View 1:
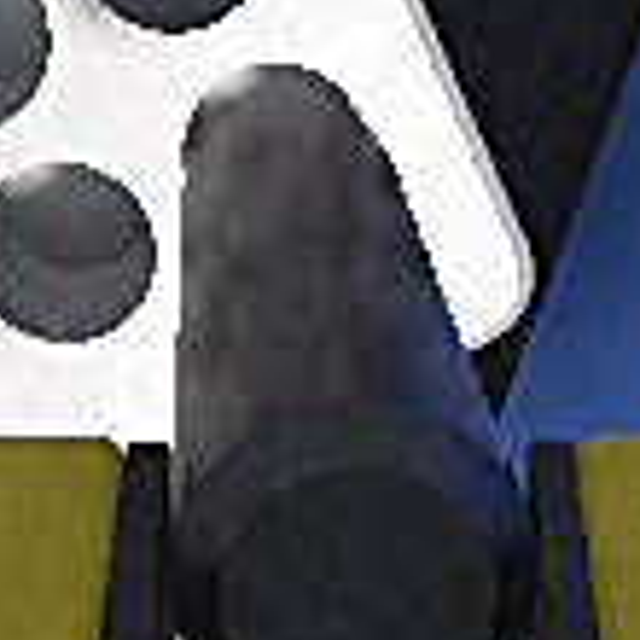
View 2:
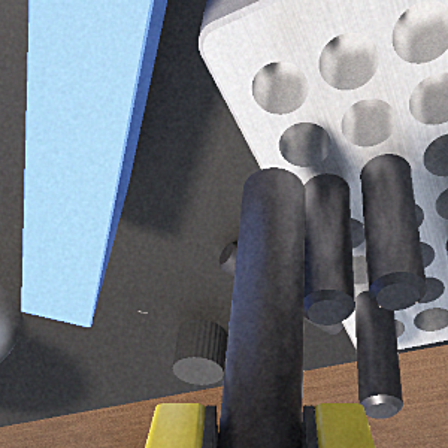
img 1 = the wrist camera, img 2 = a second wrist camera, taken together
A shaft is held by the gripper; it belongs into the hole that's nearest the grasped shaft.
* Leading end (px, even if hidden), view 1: (290, 202)
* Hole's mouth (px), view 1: (275, 155)
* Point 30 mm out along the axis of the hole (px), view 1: (287, 237)
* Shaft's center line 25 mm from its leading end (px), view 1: (306, 292)
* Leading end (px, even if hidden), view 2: (274, 187)
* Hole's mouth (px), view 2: (280, 89)
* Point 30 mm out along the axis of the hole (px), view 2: (275, 160)
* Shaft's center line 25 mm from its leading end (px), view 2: (270, 264)
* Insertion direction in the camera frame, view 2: [0.06, -0.83, 0.56]
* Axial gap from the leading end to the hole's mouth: 35 mm
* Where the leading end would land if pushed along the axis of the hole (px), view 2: (279, 101)
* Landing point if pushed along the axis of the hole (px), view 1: (275, 110)
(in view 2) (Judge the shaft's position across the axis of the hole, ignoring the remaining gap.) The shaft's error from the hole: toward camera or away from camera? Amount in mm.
Away from camera, 4 mm.
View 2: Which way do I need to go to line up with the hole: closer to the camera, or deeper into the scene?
Closer to the camera.
